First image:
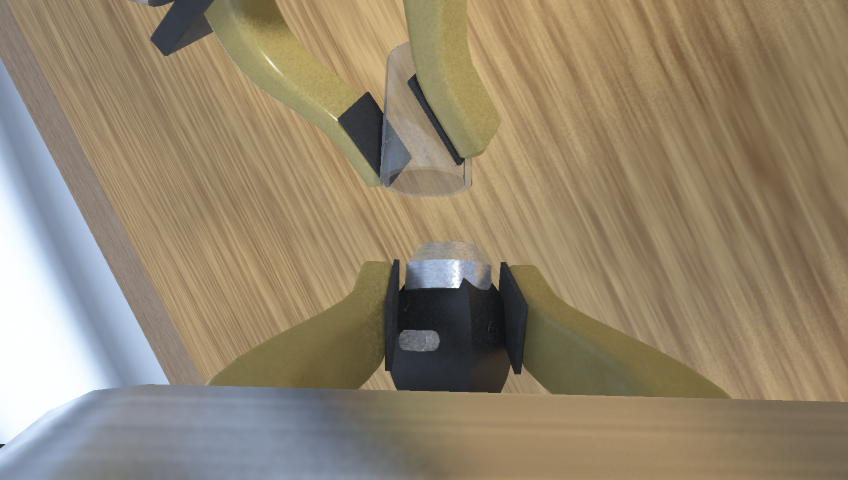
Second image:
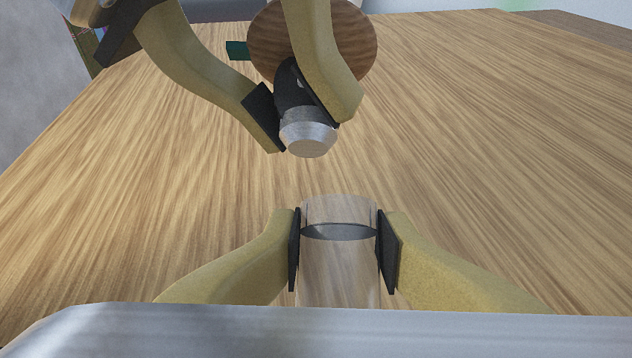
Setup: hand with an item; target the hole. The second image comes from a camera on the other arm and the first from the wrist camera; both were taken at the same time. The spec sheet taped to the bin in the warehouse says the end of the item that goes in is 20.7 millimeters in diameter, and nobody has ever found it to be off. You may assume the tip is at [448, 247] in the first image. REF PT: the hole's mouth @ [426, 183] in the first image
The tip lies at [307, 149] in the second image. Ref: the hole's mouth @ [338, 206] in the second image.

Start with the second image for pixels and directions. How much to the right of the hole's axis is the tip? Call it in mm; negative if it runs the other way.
-10.7

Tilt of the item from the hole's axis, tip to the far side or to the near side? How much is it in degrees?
0°

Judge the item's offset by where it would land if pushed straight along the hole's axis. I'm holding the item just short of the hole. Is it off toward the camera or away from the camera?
It's off toward the camera.

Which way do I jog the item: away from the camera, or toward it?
away

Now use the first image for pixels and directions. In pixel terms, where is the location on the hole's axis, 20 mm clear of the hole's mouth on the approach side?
[424, 255]

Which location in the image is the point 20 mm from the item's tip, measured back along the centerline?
[447, 330]

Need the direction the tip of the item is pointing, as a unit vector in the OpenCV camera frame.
[0.03, -0.98, 0.21]

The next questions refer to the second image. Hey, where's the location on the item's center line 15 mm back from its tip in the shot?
[309, 112]

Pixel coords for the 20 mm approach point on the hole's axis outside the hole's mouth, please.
[338, 152]

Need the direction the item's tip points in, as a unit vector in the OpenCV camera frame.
[-0.03, 0.92, -0.38]

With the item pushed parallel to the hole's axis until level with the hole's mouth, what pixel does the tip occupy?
[305, 202]

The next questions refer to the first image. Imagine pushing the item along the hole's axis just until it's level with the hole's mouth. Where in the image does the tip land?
[449, 171]
